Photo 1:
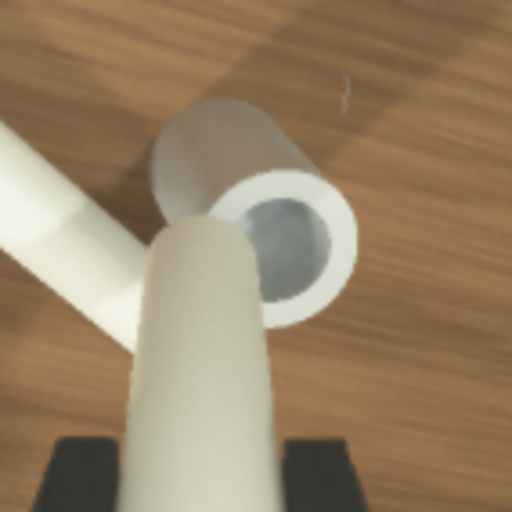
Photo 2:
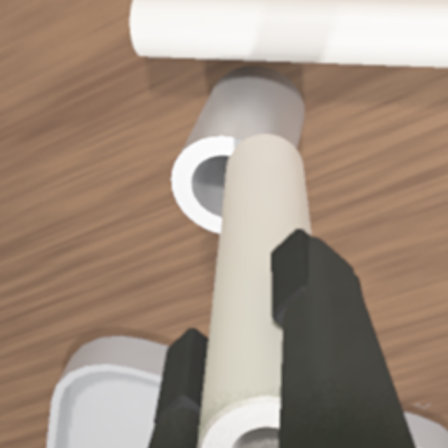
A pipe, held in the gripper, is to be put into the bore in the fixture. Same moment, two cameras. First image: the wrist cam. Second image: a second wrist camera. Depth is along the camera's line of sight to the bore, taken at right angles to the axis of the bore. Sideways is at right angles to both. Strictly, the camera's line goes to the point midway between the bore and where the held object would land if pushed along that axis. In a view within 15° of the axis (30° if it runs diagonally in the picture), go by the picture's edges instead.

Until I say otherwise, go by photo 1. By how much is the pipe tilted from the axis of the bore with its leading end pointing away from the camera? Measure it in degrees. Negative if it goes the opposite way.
+7.3

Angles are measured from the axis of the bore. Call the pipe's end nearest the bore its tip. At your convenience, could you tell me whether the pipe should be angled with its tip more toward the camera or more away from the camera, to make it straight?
Toward

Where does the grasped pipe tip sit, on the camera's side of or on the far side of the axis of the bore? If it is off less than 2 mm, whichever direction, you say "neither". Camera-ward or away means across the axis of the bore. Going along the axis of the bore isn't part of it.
Camera's side

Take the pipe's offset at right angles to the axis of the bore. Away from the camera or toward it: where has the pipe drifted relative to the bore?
Toward it

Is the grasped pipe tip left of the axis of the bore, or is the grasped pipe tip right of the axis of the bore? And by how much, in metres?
Left, 0.010 m

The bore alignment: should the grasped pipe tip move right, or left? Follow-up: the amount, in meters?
Right, 0.010 m
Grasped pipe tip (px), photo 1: (201, 268)
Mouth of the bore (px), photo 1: (277, 251)
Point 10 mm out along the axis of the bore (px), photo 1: (296, 279)
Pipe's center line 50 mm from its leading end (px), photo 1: (200, 461)
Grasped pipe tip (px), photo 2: (265, 170)
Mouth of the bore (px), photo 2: (227, 187)
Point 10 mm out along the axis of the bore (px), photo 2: (217, 213)
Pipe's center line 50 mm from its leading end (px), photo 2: (266, 304)
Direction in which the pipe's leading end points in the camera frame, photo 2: [-0.01, -0.40, 0.92]
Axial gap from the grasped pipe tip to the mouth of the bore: 0.006 m
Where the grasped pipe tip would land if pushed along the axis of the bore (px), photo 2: (269, 156)
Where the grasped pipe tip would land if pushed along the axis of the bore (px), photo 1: (192, 252)

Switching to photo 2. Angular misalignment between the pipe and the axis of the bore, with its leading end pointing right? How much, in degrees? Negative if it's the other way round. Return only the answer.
-6.5

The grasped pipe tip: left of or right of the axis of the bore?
Right

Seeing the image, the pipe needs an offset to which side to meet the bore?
The left
